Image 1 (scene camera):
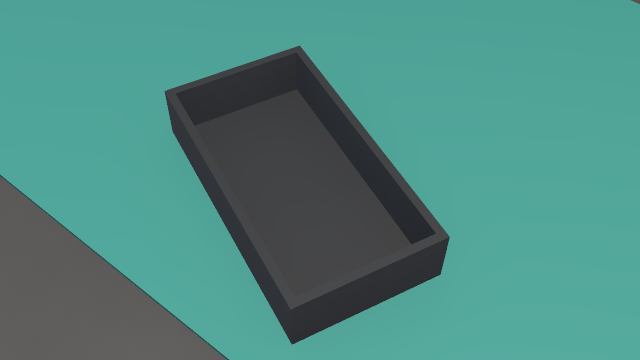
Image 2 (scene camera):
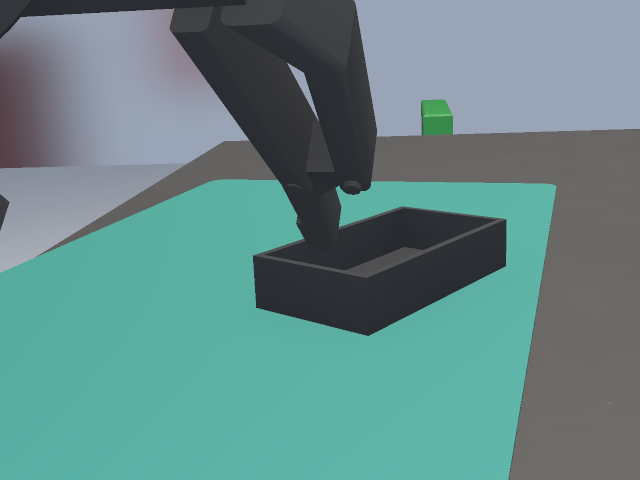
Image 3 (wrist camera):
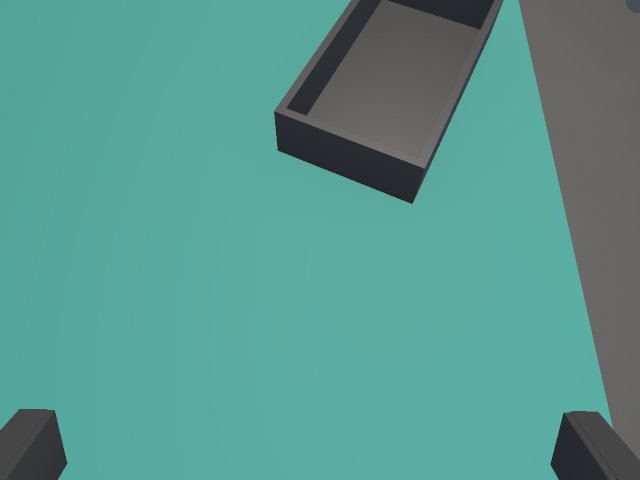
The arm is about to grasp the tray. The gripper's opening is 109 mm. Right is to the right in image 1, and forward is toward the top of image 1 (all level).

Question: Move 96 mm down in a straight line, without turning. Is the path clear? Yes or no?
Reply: No
